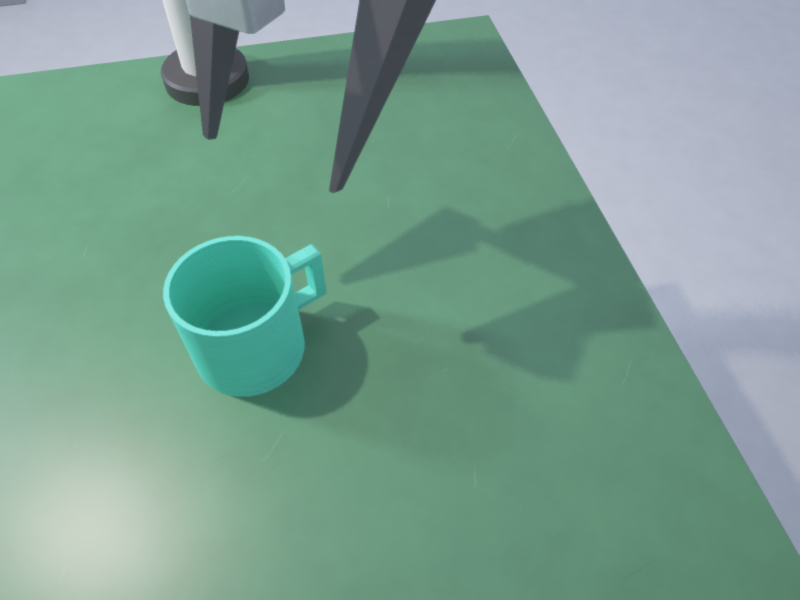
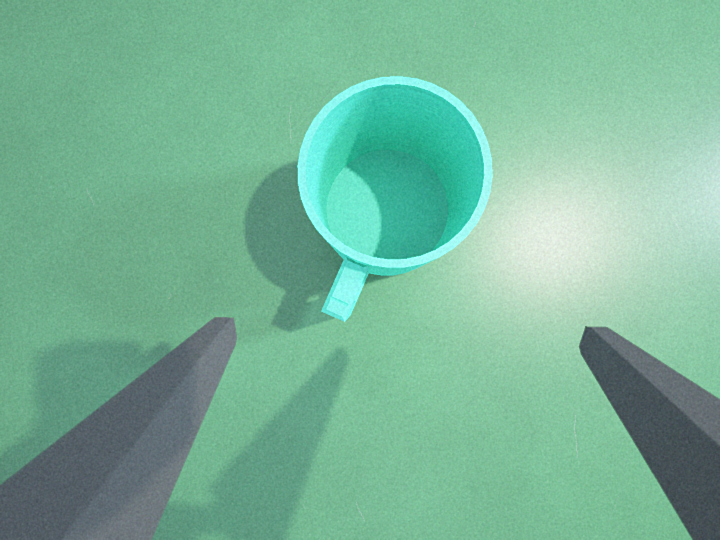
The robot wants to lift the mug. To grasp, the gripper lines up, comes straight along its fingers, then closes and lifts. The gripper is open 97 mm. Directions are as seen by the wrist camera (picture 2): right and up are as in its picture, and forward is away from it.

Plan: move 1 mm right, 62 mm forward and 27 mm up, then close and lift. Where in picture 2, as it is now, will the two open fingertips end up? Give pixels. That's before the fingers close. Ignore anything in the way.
(282, 245) and (501, 250)

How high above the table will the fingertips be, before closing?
77 mm

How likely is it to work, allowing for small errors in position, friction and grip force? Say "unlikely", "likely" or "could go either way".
unlikely

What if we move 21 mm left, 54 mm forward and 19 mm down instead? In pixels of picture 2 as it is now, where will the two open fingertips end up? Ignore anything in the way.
(227, 353) and (458, 360)

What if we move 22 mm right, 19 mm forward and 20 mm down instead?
(320, 379) and (615, 388)

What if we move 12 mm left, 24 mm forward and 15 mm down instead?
(222, 361) and (505, 369)
